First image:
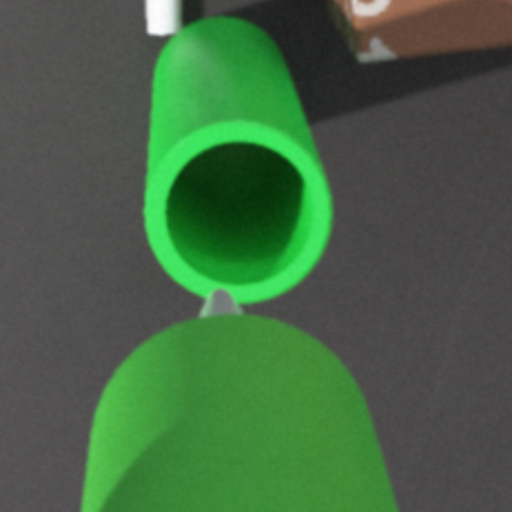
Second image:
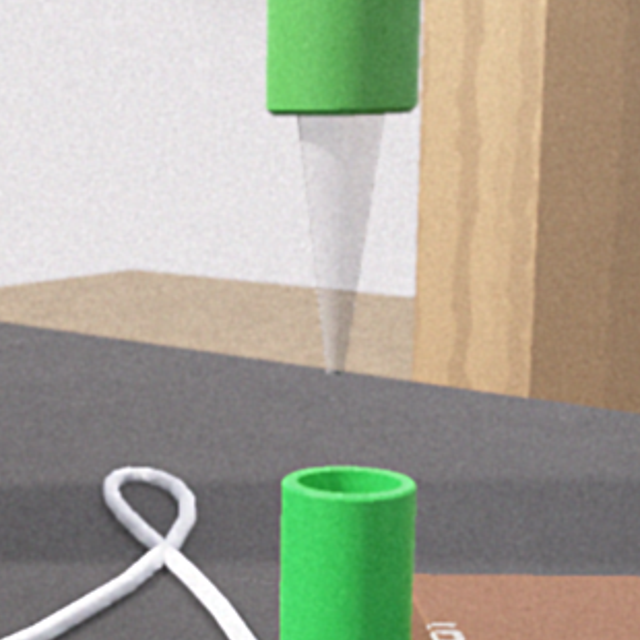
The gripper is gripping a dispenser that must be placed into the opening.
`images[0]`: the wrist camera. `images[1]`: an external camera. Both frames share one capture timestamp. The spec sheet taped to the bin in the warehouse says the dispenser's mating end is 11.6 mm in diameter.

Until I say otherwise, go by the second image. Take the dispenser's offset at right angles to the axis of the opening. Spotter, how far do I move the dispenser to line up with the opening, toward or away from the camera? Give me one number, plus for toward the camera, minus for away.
-4 mm
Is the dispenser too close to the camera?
Yes.
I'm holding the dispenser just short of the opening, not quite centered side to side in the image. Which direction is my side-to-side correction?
Rightward.
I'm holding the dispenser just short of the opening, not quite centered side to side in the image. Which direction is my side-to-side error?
Leftward.
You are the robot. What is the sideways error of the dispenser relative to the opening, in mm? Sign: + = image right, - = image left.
-2 mm
